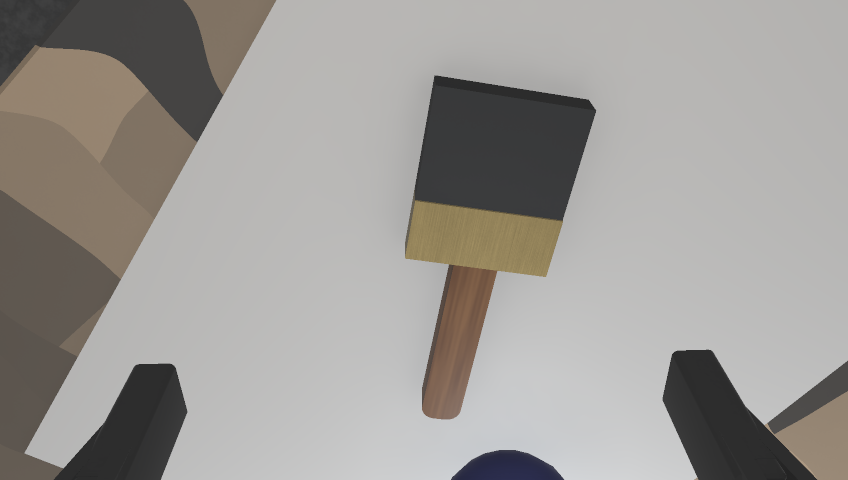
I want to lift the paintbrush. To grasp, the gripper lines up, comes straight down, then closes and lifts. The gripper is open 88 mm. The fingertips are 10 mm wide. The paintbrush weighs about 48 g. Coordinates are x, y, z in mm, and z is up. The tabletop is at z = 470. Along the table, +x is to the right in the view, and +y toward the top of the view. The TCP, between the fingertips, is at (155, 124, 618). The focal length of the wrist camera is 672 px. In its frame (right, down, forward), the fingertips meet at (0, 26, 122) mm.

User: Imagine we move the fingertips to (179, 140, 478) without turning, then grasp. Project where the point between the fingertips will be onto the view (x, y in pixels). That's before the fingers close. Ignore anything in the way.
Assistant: (485, 71)

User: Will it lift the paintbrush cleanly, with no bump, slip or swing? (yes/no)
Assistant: no
